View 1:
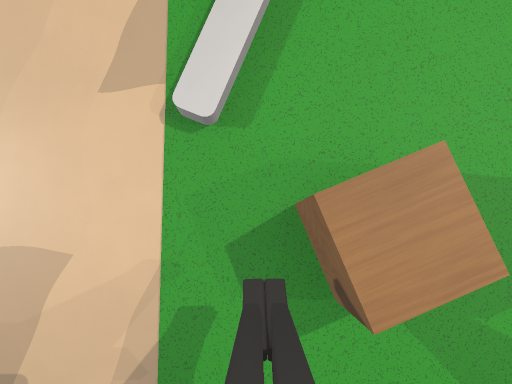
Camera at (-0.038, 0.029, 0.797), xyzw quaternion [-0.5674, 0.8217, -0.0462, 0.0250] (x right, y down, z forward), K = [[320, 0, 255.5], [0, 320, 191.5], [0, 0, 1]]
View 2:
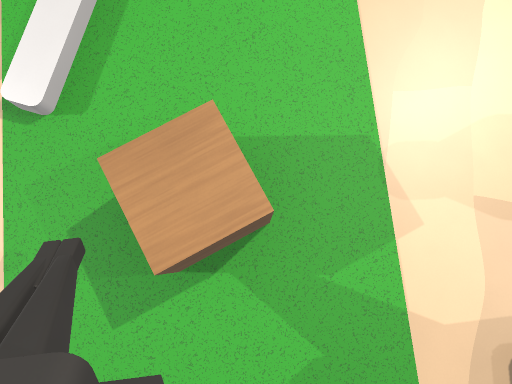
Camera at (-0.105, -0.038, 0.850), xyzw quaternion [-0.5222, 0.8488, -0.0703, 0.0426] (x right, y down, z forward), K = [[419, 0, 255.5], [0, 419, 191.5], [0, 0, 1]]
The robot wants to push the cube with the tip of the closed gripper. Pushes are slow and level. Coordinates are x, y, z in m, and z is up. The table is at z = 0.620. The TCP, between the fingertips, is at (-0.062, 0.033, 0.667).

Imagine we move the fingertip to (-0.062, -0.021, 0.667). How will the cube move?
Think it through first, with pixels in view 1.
The push goes from (263, 285) to (389, 236).
In view 1, it goes mostly right.
The center of mass is at (381, 232). Projected to the push's height, it's at (399, 233).
The push's line passes through the center of mass.
Pushing right, through the center of mass, slides it with almost no turn.
Answer: It slides along with almost no turn.
